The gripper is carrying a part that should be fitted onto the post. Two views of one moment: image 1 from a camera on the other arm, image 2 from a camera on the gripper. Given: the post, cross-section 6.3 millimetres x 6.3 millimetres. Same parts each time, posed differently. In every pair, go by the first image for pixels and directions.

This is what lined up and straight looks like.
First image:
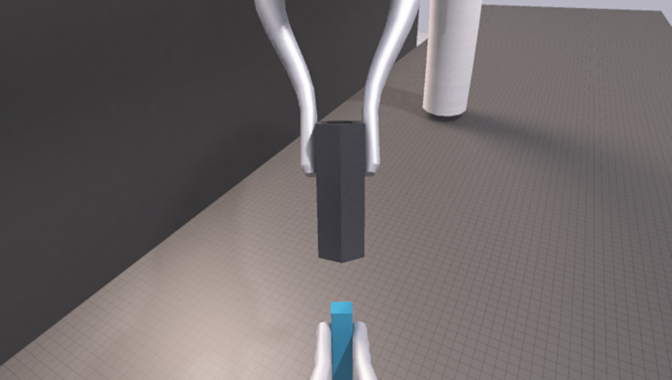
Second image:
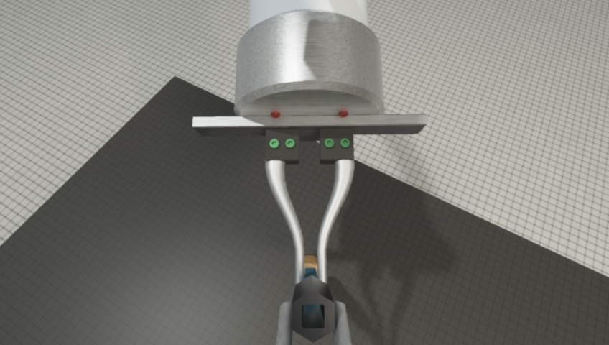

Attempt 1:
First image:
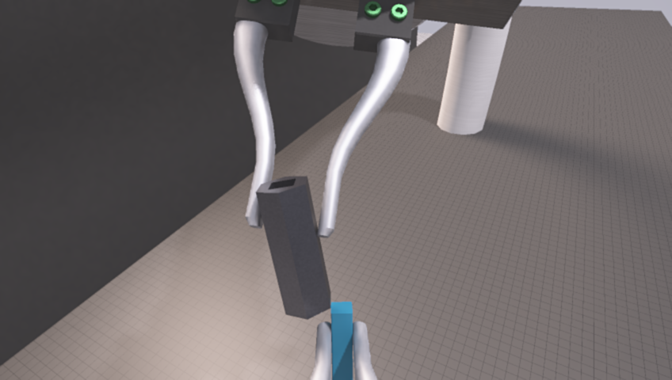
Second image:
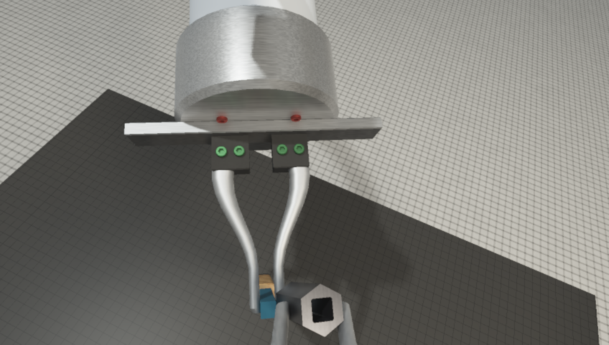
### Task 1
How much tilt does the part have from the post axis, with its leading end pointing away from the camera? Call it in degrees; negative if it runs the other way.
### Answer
3

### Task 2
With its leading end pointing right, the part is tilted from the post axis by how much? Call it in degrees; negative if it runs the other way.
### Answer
9

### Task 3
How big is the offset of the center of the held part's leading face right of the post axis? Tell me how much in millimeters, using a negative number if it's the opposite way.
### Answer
-10

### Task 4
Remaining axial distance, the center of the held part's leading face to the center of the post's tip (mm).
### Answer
3 mm

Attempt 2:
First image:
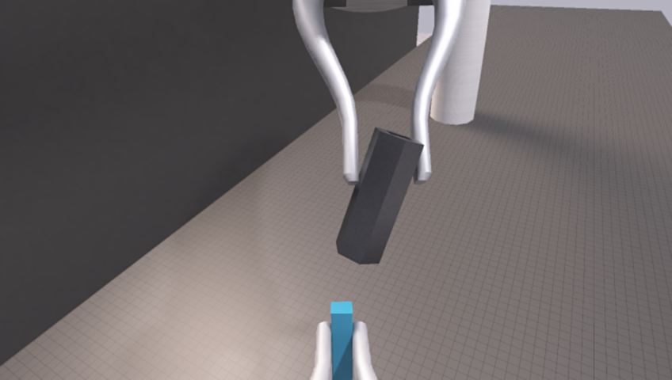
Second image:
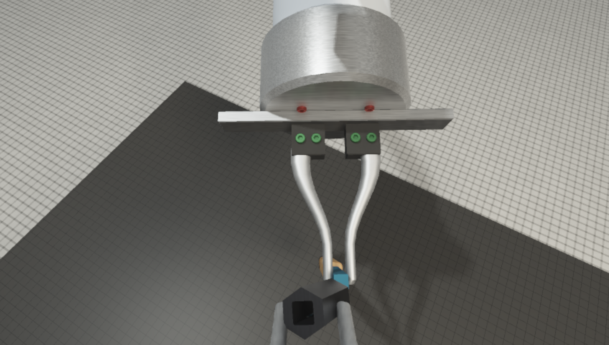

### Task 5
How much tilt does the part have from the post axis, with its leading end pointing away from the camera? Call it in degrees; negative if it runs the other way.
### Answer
1

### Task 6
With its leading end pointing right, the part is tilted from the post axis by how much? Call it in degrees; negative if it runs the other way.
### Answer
-18

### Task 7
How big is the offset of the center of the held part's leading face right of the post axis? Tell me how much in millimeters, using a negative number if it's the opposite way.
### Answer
5

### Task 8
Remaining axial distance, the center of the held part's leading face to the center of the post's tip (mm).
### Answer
16 mm

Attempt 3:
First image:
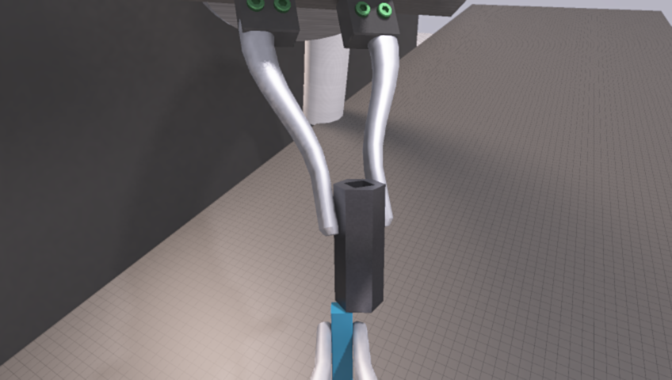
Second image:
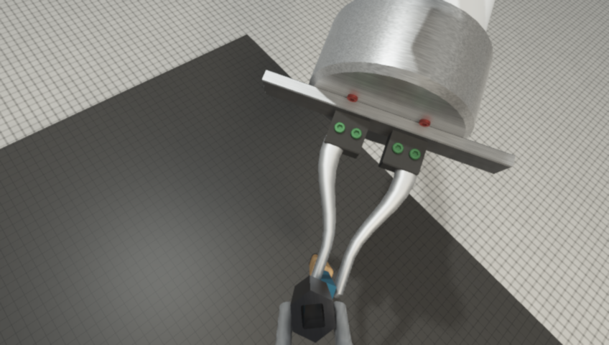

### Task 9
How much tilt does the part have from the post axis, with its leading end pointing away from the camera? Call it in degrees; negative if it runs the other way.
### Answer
0

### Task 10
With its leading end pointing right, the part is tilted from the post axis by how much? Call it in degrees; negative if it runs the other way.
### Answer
0

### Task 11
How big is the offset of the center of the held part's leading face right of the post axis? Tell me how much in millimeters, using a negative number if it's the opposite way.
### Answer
5

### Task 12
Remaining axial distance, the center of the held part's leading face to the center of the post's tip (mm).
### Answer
0 mm

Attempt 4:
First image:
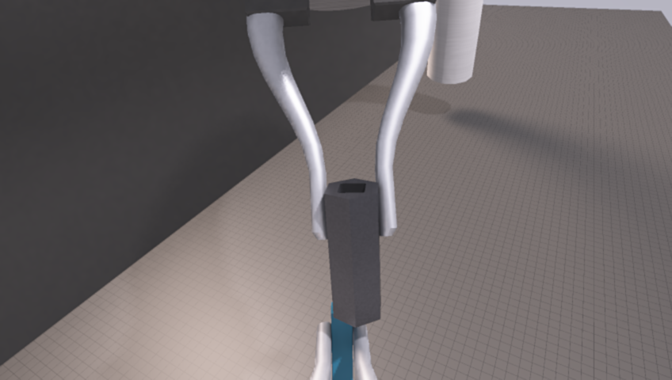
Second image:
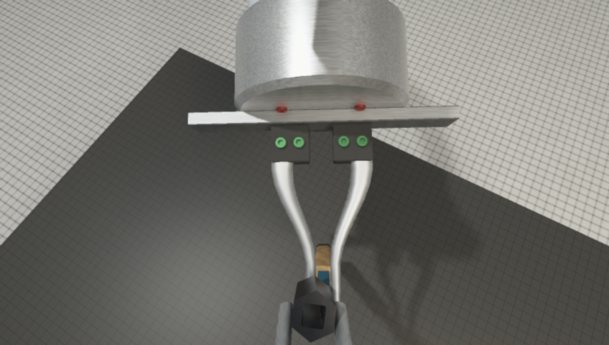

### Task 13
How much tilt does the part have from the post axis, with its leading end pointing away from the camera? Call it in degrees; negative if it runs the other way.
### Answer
6

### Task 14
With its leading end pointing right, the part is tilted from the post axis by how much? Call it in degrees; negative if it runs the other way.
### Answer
3

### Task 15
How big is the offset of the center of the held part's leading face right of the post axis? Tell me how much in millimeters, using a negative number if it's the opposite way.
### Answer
5

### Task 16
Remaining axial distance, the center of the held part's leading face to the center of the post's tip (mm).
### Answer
3 mm

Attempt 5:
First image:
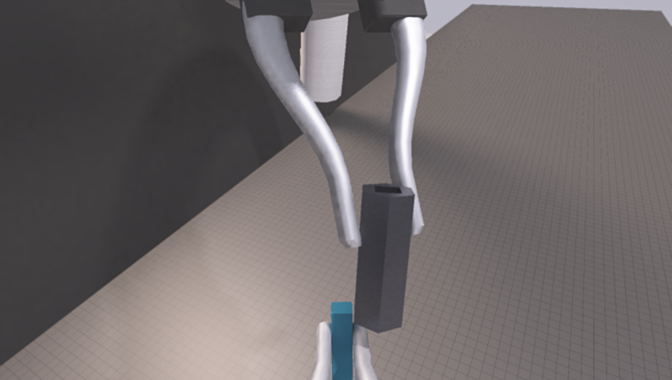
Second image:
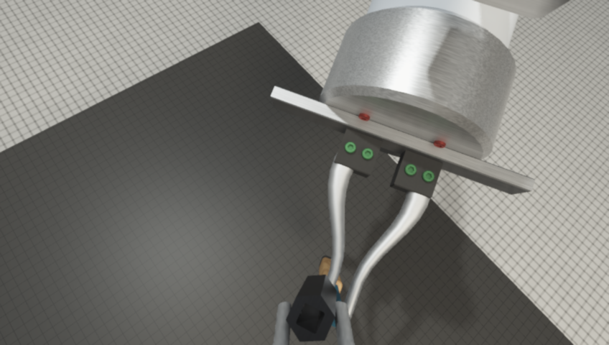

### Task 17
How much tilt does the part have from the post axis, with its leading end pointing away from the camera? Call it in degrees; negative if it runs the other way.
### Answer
0

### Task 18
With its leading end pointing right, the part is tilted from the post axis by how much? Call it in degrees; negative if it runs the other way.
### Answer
-3

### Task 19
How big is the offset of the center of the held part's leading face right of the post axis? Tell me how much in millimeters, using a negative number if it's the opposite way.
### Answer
10

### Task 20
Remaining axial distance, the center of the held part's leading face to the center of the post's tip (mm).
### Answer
1 mm
